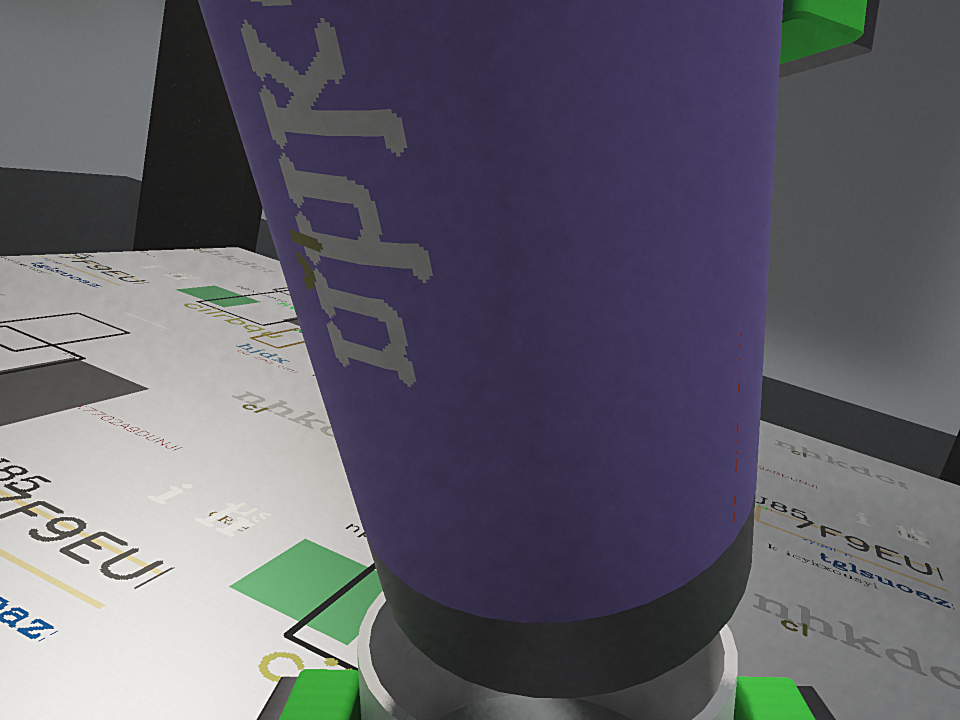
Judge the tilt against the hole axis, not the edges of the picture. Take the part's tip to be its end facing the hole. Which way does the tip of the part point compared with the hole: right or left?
Right

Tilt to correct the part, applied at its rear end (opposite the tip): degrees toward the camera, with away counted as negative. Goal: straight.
-18°

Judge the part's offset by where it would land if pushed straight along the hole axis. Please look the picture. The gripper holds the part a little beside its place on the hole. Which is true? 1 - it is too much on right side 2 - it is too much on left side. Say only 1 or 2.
1

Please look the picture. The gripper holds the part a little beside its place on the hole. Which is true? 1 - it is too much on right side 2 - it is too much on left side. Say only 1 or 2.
1

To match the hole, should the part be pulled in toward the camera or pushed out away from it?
Pushed out
